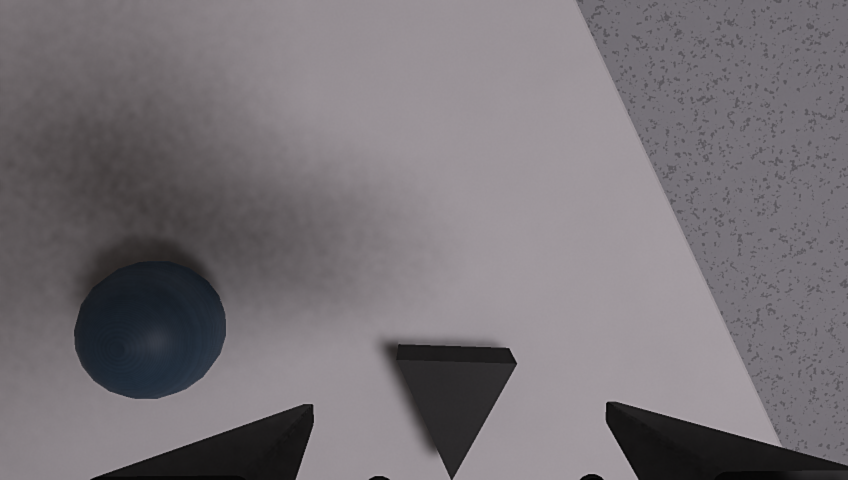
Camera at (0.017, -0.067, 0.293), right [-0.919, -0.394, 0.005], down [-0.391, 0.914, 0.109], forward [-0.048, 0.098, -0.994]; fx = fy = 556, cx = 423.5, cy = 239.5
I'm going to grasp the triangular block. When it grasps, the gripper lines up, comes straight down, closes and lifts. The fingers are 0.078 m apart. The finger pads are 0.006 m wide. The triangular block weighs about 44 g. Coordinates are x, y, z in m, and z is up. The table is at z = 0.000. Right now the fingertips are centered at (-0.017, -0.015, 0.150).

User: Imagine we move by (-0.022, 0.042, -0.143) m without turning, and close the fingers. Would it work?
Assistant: Yes

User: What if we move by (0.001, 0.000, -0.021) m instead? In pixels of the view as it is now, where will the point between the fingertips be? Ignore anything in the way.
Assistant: (451, 382)

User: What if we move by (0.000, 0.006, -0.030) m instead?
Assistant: (445, 390)

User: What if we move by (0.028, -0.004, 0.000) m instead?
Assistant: (367, 359)

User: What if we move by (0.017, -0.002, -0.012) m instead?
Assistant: (407, 366)

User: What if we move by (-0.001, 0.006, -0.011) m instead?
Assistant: (452, 417)

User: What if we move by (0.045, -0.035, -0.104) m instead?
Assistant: (381, 206)

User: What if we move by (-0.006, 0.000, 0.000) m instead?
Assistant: (479, 420)
